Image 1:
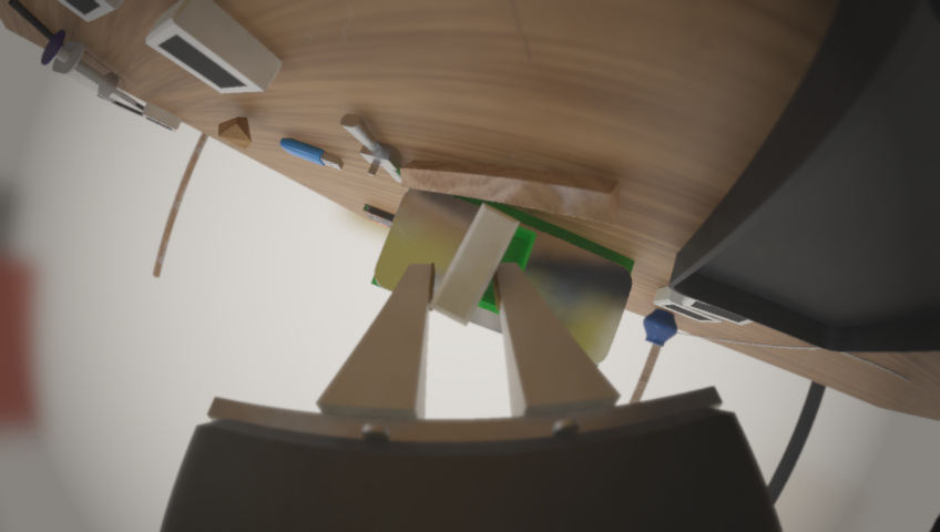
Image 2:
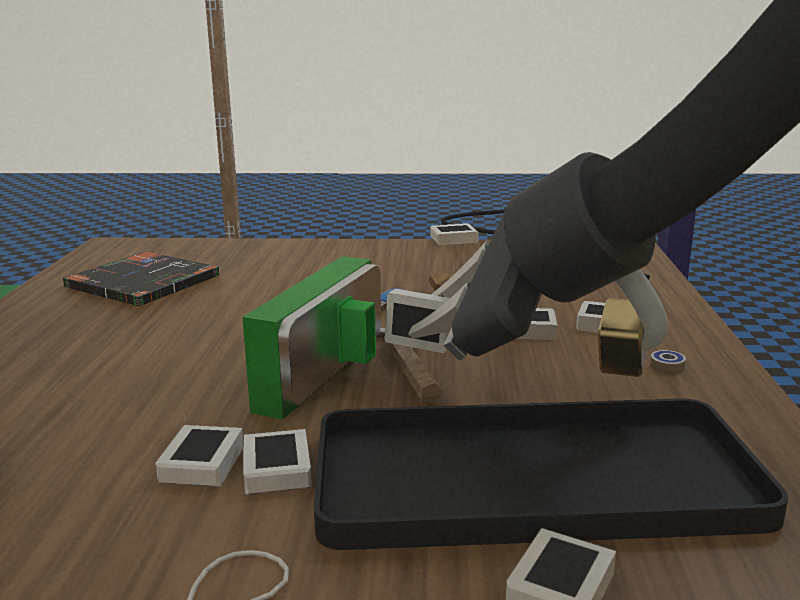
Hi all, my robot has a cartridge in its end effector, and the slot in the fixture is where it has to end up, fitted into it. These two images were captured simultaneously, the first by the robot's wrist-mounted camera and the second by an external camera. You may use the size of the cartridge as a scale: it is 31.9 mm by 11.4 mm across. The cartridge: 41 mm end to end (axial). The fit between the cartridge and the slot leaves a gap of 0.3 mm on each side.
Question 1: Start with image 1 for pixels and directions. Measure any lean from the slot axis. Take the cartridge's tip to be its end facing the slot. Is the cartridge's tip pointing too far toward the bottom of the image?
Yes

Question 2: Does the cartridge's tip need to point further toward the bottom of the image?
No

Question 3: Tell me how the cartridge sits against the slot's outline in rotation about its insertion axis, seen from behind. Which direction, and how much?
Clockwise, 6.4 degrees

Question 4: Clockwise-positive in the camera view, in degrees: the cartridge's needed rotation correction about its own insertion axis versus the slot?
-6.4°

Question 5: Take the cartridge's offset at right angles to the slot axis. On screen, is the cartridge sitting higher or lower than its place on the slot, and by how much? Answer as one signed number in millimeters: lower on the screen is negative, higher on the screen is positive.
-3.0 mm

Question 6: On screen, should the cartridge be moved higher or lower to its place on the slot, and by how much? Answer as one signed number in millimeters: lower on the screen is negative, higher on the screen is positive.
+3.0 mm

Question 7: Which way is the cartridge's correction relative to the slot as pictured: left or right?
Right

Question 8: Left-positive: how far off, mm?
15.3 mm

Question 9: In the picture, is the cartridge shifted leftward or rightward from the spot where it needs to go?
It's shifted leftward.

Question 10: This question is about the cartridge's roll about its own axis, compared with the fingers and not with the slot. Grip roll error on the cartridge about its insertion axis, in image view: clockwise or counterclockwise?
clockwise

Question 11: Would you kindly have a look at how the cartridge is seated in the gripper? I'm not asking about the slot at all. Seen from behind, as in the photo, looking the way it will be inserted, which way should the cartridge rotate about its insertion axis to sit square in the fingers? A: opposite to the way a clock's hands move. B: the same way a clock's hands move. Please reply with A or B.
A
